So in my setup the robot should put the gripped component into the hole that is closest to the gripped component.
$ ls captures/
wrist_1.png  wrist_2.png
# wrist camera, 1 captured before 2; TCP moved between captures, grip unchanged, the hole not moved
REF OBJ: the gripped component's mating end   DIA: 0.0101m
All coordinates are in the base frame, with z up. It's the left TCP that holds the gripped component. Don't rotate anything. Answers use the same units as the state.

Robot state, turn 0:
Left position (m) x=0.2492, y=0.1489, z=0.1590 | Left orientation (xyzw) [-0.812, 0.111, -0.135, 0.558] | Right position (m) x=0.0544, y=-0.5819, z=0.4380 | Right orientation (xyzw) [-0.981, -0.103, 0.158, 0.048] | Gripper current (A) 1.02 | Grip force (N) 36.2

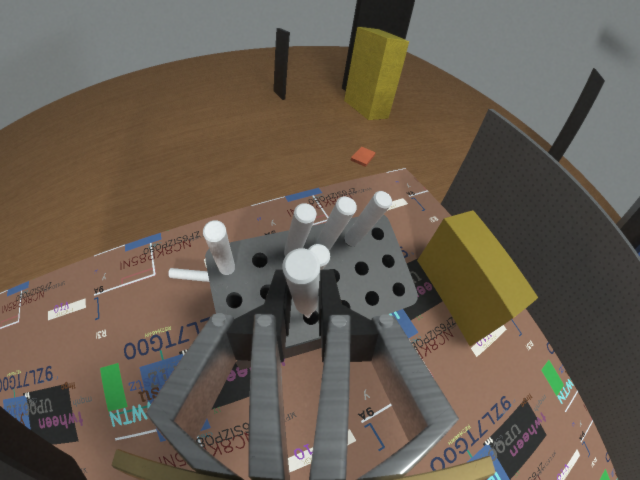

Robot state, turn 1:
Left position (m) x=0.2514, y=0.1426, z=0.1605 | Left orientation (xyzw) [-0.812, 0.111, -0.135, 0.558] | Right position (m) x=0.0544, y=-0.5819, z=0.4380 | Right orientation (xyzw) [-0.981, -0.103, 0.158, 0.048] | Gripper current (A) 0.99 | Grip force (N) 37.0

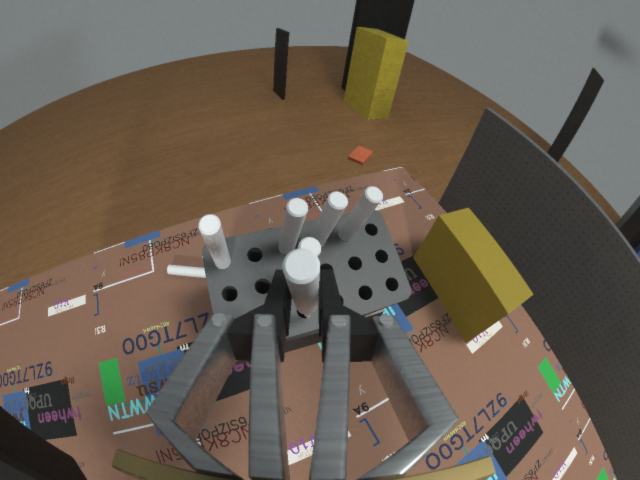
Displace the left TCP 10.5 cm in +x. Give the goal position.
x=0.3564, y=0.1426, z=0.1605
